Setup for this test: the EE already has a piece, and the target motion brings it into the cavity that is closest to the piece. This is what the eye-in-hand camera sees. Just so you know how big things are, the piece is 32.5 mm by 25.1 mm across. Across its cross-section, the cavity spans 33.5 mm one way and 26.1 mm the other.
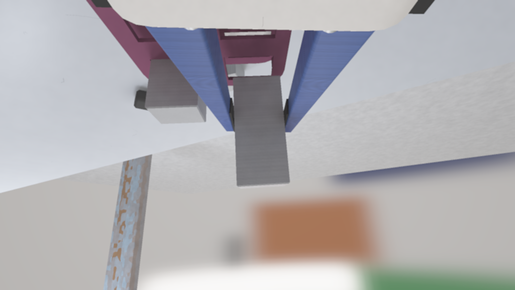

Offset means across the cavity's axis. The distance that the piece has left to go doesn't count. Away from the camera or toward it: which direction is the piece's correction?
Toward the camera.

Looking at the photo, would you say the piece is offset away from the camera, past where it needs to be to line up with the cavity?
Yes

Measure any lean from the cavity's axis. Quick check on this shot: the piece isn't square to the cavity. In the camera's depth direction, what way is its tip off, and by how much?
Toward the camera, 5°

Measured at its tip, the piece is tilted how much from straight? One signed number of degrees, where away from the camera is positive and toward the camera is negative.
-5°

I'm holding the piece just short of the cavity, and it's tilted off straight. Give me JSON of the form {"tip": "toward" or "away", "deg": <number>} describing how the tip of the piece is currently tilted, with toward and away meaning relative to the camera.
{"tip": "toward", "deg": 5}

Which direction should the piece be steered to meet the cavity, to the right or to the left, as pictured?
It should be steered to the left.
